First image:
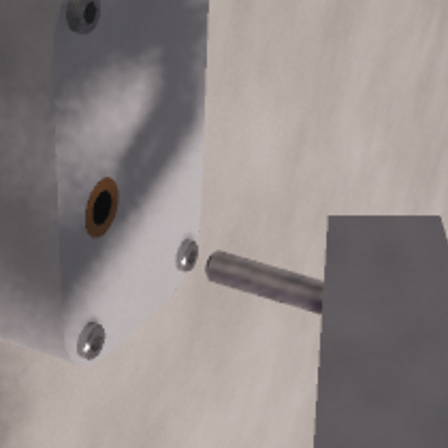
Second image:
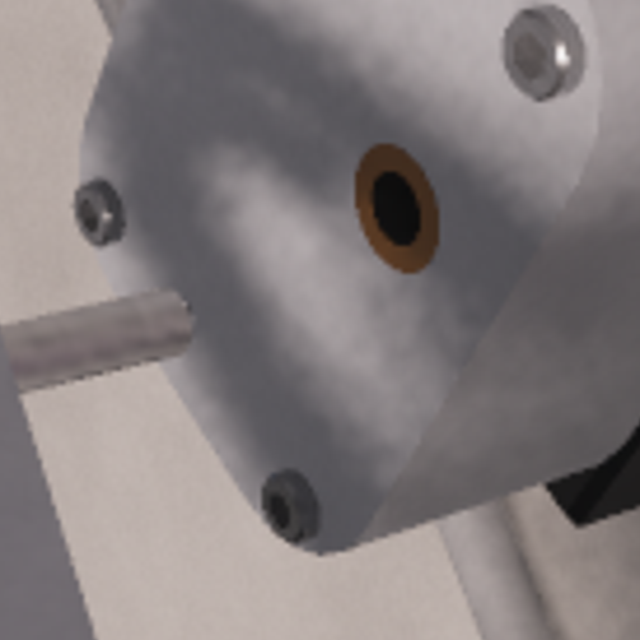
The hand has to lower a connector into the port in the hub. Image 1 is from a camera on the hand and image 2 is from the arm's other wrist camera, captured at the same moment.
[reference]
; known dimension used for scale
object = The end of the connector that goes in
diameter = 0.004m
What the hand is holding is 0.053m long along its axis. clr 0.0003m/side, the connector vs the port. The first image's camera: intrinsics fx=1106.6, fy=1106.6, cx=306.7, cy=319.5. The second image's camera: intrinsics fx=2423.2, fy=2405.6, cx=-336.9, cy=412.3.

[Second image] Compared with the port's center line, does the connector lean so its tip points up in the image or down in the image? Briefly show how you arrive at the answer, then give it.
Tip at [181, 319]
10 mm back along its center line: [23, 356]
If it were straight, that would be at [25, 366]
The difference has a component of 9.8 px up in the image
At about 18.0 px/mm, that's 9.8 / 18.0 = 0.5 mm
Its rear end leans asin(0.5 / 10) = 3° that way, so its tip points down in the image
Answer: Down

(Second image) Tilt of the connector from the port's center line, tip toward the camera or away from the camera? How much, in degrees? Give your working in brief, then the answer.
Tip at [181, 319]
10 mm back along its center line: [23, 356]
If it were straight, that would be at [25, 366]
The difference has a component of 0.6 px toward the camera
At about 7.76 px/mm, that's 0.6 / 7.76 = 0.1 mm
Its rear end leans asin(0.1 / 10) = 1° that way, so its tip points away from the camera
Answer: Away, 1°

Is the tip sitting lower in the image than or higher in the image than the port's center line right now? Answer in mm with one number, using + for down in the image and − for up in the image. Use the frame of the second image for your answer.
+2.6

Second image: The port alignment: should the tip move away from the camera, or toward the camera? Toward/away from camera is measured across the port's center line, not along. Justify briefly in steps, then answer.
The second image: tip at [181, 319], port at [396, 208]
The first image: tip at [209, 264], port at [101, 207]
Let g be the gap along the axis, d the offset away from the second image's camera, and s the offset downward in the second image
s ≈ 2.6 mm
In the second image it looks 12.8 mm out along the axis: 0.83 g + 0.56 d - 0.01 s = 12.8
In the first image it looks 3.1 mm across the axis (down is positive): -1.0 d + 0.01 s = 3.1
Solving: g = 17.5 mm, d = -3.1 mm
Answer: Away
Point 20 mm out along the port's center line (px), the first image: [241, 247]
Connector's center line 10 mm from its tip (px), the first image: [285, 286]
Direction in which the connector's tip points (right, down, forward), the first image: [-0.93, -0.28, 0.23]
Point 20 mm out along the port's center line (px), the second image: [106, 294]
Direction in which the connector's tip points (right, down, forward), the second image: [0.93, -0.22, 0.29]
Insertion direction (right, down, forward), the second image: [0.92, -0.27, 0.29]
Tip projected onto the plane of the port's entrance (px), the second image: [438, 241]
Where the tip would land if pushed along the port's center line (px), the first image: [86, 228]
